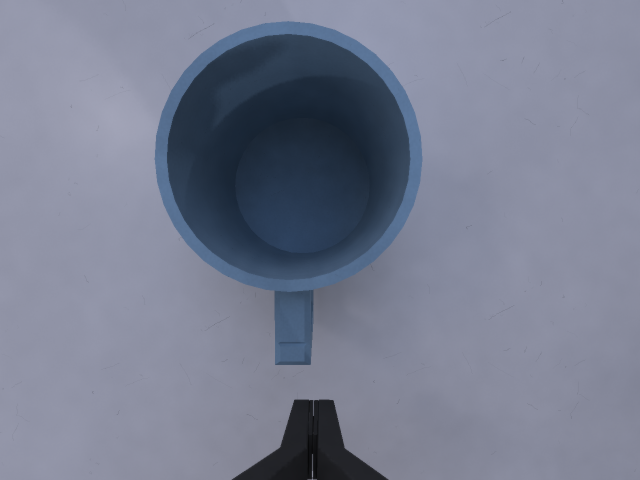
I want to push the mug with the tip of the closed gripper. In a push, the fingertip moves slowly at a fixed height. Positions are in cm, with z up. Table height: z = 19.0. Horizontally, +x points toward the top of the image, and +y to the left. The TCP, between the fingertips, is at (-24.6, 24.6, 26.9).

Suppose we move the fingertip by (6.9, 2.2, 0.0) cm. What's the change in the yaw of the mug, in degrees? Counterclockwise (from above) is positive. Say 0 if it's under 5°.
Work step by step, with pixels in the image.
The push goes from (313, 419) to (245, 211).
In the image, it goes mostly up.
The center of mass is at (298, 193). Projected to the push's height, it's at (291, 184).
The push's line passes left of the center of mass.
Pushing up, left of the center of mass, turns it clockwise.
Answer: -17

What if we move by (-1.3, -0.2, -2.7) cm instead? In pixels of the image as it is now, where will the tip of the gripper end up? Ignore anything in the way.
(320, 413)

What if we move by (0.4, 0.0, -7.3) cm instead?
(315, 337)

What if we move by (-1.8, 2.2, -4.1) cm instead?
(266, 410)

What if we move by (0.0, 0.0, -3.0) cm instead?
(314, 380)
